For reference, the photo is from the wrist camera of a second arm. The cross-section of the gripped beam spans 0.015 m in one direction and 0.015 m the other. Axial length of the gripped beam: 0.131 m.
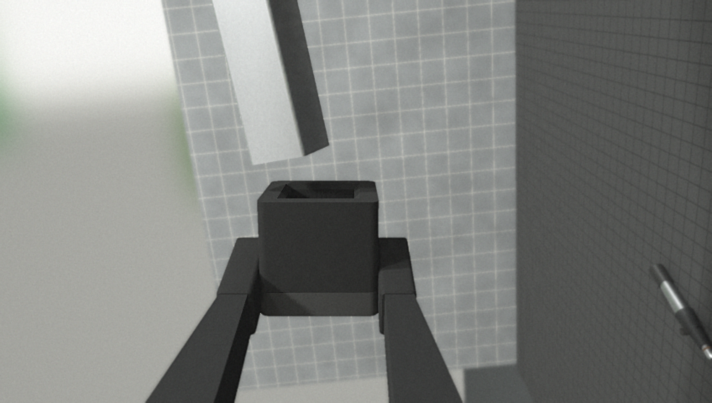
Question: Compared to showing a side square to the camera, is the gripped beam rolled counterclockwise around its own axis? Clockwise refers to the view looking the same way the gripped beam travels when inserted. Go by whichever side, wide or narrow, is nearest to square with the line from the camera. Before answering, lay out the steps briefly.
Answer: Across its tip, its midline runs from x=265, y=159 to x=318, y=150
Square to the camera, that would run from x=261, y=161 to x=321, y=148
So it's rolled about 29° clockwise
Final answer: no
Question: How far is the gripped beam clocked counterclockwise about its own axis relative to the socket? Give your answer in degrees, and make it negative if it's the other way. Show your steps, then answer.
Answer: Across its tip, its midline runs from x=265, y=159 to x=318, y=150
Matched to the socket, that would run from x=262, y=161 to x=321, y=148
So it's rolled about 21° clockwise
Final answer: -21
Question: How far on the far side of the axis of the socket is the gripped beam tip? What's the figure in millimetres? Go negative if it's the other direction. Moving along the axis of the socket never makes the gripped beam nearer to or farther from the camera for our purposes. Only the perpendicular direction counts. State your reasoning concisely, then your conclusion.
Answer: Tip at x=291, y=154, socket at x=320, y=190
Gap along the axis ≈ 8.2 mm
Pushed straight in, it lands at x=292, y=187
Its miss has a component of 2.9 px away from the camera
Scale that way ≈ 0.77 px/mm
Offset = 2.9 / 0.77 = 3.8 mm
Final answer: 3.8
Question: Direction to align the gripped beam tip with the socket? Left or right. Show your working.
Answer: Tip at x=291, y=154, socket at x=320, y=190
Gap along the axis ≈ 8.2 mm
Pushed straight in, it lands at x=292, y=187
Its miss has a component of 28.1 px left
Scale that way ≈ 4.08 px/mm
Offset = 28.1 / 4.08 = 6.9 mm
Final answer: right
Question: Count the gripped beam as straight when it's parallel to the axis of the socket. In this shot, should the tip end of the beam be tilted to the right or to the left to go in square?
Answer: It should be tilted to the left.
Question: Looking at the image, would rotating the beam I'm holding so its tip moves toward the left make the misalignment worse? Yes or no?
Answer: No
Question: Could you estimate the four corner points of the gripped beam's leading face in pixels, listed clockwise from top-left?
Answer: x=250, y=165, x=279, y=153, x=331, y=144, x=305, y=156
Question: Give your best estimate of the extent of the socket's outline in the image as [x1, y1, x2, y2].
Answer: [283, 184, 354, 197]
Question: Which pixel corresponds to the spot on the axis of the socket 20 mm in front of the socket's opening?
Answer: x=319, y=107
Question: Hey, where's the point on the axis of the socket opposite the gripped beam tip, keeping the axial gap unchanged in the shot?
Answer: x=320, y=156
